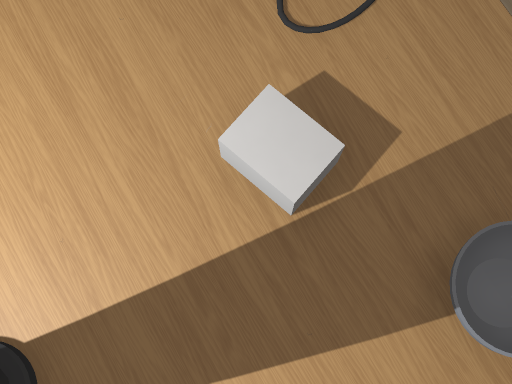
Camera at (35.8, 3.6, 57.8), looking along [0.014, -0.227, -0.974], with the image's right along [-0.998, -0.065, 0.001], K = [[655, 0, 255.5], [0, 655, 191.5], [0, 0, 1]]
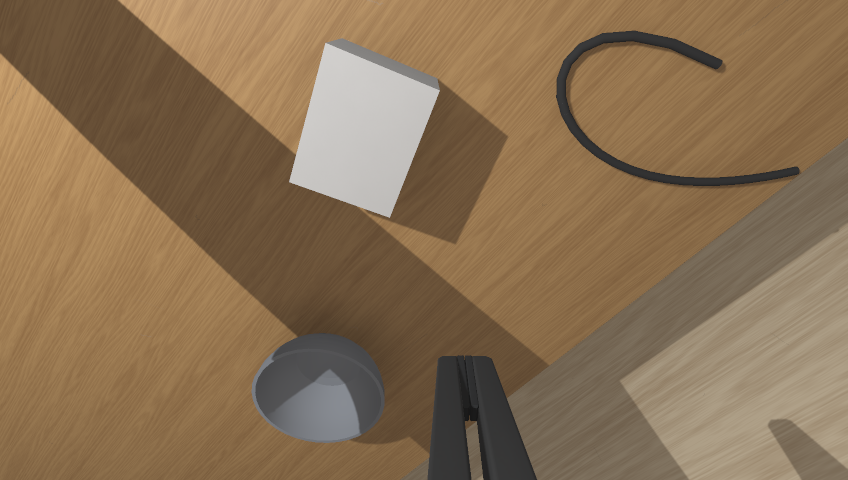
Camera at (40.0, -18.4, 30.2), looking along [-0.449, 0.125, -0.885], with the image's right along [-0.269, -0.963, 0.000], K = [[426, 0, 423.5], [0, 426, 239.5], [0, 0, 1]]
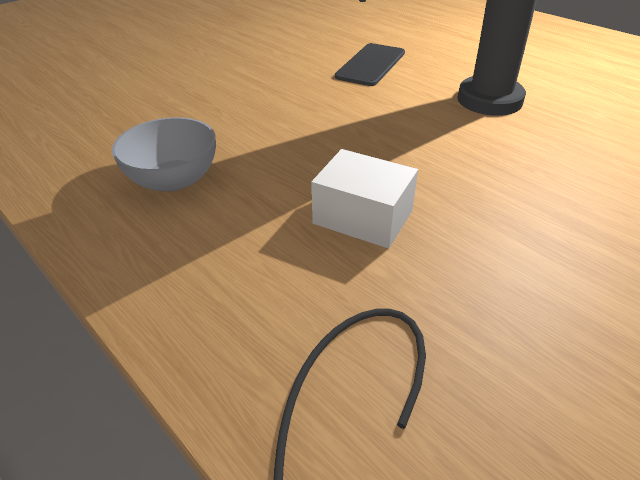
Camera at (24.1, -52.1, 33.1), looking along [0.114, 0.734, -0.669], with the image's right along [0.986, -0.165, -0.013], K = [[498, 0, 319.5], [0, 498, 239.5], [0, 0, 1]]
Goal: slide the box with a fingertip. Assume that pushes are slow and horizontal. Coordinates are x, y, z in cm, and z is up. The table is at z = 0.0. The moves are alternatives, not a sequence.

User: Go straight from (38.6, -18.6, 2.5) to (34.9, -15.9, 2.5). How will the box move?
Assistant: It slides, and turns clockwise by about 15° (seen from above).

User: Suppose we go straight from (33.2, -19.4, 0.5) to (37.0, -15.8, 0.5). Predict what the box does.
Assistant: It slides, and turns counterclockwise by about 30° (seen from above).

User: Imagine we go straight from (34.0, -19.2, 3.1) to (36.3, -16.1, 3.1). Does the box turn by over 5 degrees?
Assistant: Yes

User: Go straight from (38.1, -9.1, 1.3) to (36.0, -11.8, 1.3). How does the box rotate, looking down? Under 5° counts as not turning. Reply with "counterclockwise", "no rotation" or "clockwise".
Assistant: no rotation

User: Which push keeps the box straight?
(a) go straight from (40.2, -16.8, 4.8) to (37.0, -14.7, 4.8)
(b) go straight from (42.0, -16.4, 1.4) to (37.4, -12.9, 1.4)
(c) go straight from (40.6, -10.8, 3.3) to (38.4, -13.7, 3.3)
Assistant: (a)

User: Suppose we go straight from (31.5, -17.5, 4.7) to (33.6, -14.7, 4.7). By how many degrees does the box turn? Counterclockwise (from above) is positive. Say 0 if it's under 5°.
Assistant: 0

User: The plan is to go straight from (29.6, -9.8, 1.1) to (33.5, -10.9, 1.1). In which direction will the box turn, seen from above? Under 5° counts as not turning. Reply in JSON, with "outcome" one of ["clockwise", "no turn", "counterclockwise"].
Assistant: {"outcome": "clockwise"}

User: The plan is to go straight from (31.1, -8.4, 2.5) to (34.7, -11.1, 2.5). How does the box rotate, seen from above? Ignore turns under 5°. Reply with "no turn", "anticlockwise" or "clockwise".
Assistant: clockwise
